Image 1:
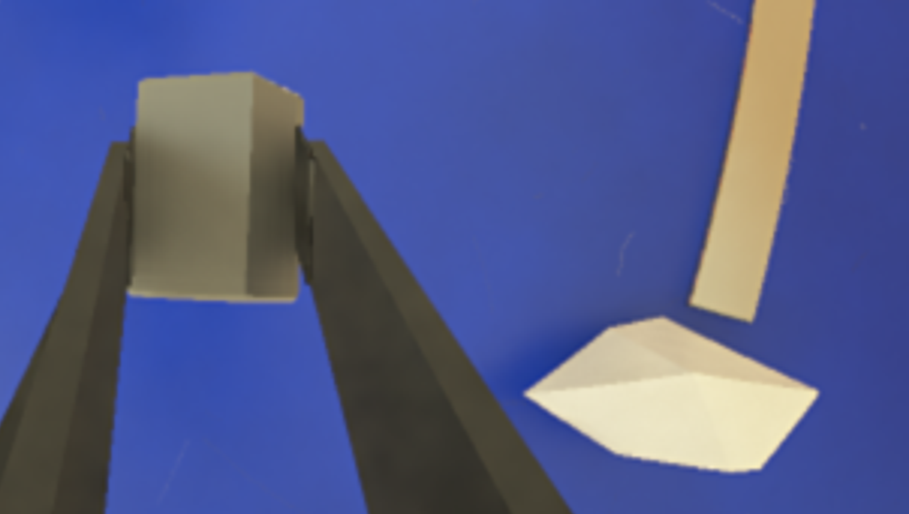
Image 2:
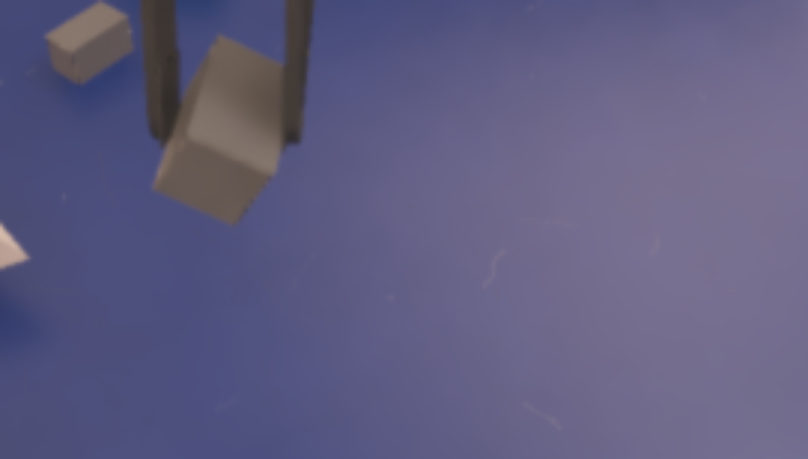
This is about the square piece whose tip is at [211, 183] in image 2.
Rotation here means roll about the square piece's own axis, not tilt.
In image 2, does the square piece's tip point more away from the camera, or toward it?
Toward

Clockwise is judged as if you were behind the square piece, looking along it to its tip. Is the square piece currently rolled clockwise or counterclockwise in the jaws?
Counterclockwise
